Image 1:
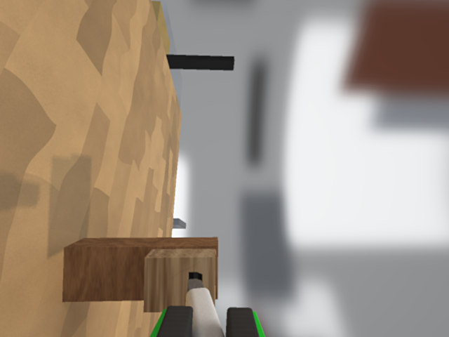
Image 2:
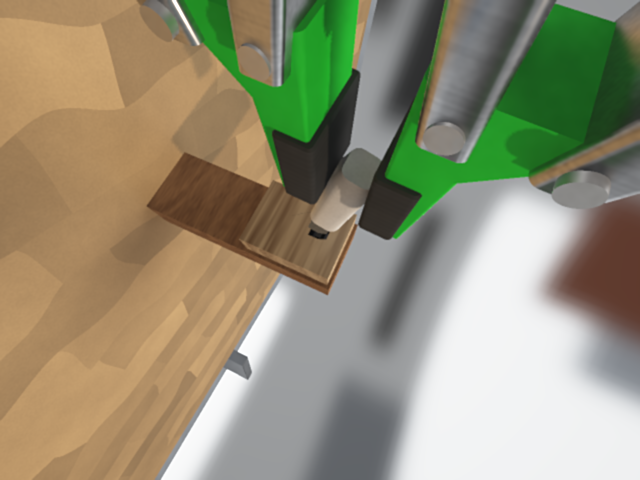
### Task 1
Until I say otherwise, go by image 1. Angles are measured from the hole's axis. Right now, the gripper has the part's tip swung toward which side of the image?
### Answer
Left

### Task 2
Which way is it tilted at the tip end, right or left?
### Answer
left
